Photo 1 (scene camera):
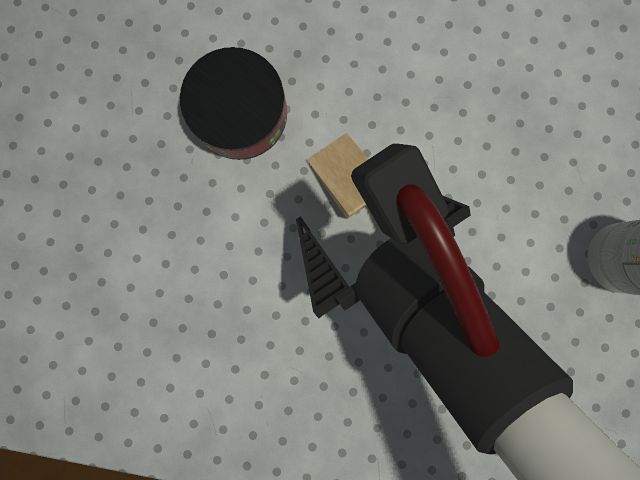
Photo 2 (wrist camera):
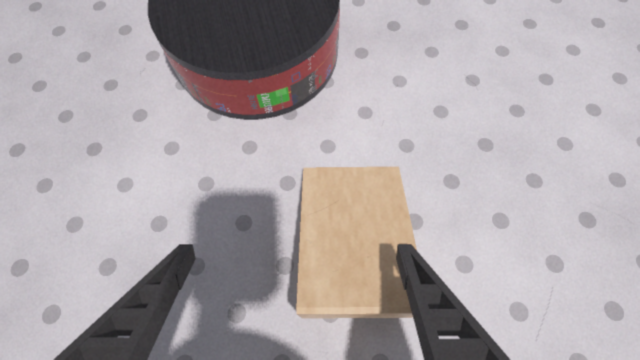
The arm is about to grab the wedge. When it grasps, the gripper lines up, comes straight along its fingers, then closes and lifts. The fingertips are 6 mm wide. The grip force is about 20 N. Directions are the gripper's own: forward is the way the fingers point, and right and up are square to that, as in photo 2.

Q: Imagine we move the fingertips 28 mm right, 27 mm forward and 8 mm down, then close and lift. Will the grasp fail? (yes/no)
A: no

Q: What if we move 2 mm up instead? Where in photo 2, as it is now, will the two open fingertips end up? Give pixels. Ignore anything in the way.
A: (193, 245) and (397, 245)
